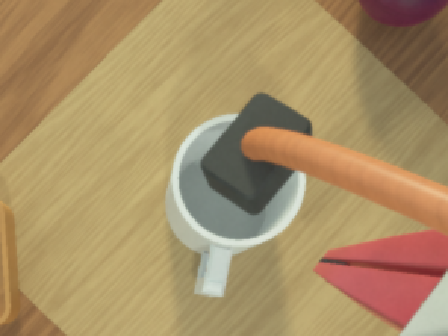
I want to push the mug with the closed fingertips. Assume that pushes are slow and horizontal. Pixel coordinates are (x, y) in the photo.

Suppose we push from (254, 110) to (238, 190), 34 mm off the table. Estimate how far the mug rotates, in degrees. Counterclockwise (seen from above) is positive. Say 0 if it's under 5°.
-27
